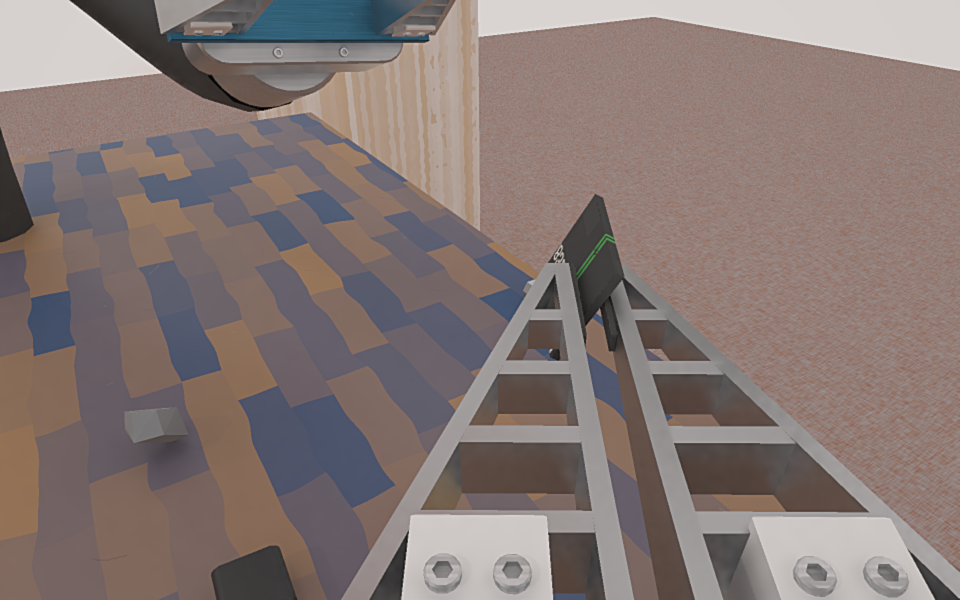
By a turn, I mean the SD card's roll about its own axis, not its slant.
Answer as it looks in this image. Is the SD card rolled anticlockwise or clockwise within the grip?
Clockwise
